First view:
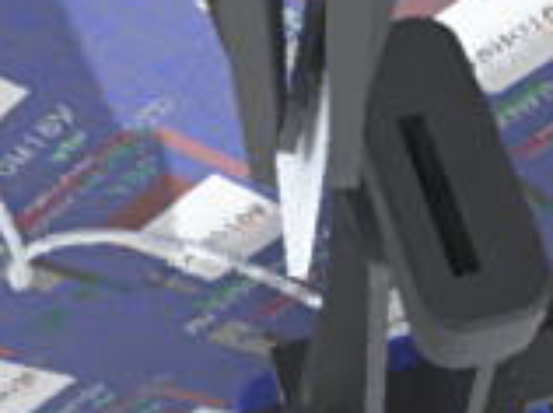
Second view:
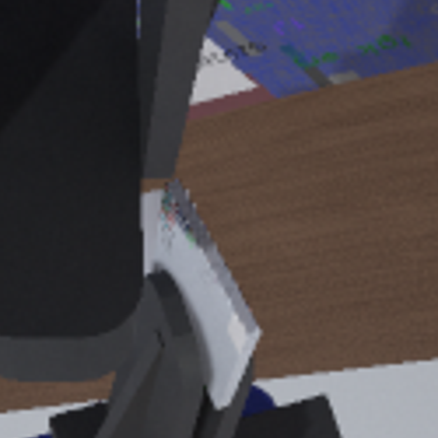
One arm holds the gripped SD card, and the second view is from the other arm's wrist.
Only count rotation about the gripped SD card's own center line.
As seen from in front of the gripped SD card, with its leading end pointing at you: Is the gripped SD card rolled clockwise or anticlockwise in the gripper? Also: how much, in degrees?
anticlockwise, 8°
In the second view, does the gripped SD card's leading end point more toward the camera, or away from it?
toward
